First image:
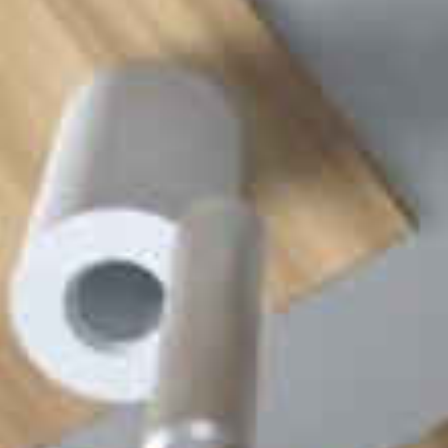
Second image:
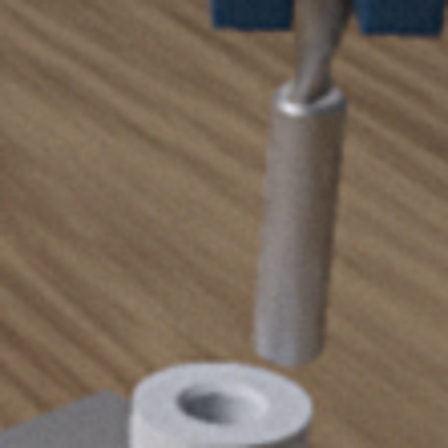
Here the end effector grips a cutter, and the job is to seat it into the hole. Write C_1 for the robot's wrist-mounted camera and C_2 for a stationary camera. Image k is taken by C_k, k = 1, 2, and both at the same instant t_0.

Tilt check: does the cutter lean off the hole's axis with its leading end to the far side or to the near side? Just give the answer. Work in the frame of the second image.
far side
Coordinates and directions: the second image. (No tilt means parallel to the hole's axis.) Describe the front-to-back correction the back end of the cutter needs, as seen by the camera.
Leaning away from the camera
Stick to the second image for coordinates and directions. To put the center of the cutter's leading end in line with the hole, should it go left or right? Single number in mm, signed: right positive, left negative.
-6.6
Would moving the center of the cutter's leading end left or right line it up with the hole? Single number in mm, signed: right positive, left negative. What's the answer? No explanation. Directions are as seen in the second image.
-6.6
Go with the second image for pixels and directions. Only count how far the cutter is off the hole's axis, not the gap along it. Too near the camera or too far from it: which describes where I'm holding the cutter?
Too far from it.
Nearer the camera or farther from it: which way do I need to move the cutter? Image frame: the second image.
Nearer the camera.
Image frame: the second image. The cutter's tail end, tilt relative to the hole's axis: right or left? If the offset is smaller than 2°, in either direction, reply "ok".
ok
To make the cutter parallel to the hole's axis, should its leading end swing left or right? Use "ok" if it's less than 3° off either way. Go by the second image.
ok
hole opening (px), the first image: (120, 307)
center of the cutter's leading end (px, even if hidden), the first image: (221, 231)
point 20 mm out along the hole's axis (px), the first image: (94, 443)
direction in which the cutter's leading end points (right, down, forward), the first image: [0.02, -0.41, 0.91]
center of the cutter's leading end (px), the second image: (287, 351)
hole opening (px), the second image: (222, 403)
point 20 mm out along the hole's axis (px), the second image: (233, 230)
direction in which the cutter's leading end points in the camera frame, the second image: [-0.06, 0.81, 0.59]
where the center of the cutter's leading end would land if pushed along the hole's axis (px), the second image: (286, 364)
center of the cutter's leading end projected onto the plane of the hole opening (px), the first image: (222, 222)
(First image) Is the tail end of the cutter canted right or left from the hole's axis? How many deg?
0°
